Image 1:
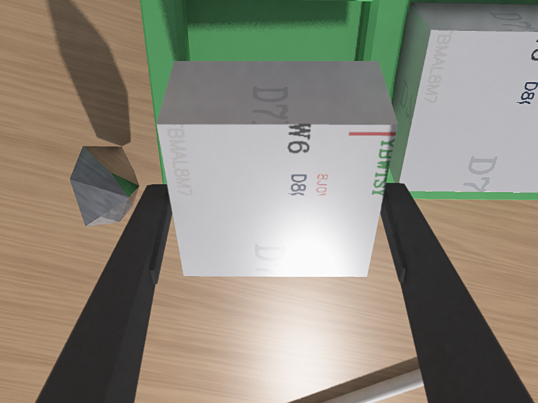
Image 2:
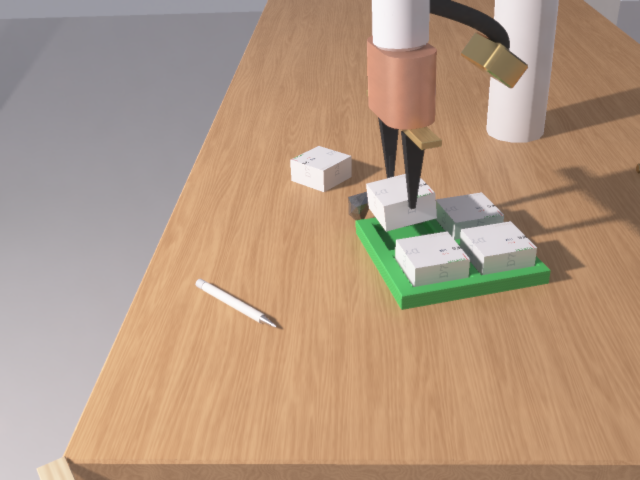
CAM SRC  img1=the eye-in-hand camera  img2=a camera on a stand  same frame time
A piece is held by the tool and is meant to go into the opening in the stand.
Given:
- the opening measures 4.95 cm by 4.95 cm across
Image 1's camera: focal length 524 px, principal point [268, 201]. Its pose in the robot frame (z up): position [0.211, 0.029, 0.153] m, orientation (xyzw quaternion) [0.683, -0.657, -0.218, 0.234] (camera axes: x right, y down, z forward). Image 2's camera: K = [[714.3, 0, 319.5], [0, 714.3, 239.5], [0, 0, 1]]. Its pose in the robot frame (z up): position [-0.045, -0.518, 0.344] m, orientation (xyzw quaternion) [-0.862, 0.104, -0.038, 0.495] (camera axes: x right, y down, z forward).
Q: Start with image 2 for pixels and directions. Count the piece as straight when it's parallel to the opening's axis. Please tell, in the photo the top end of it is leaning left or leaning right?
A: left
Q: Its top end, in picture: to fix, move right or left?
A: right
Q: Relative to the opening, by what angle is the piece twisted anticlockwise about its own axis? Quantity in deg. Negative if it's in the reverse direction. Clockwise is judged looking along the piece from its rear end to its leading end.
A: 1
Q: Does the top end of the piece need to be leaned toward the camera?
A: No
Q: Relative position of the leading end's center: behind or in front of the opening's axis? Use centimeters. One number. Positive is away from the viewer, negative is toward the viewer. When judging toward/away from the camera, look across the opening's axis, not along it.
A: -0.20
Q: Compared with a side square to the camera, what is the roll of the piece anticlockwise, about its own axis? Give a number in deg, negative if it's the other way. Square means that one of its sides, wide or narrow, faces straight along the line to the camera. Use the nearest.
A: 18
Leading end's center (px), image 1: [275, 143]
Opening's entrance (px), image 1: [274, 90]
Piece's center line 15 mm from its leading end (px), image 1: [275, 180]
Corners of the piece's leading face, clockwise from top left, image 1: [173, 60], [378, 61], [355, 208], [194, 208]
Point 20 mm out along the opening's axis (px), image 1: [275, 124]
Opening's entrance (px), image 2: [407, 231]
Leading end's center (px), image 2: [402, 213]
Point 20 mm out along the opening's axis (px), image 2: [407, 212]
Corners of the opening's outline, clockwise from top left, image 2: [373, 223], [422, 215], [442, 240], [390, 249]
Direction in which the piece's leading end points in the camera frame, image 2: [0.14, 0.85, 0.52]
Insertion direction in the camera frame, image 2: [0.04, 0.86, 0.51]
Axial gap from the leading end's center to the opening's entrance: 2.06 cm
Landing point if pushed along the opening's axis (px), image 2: [401, 232]
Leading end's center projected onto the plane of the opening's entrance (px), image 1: [274, 107]
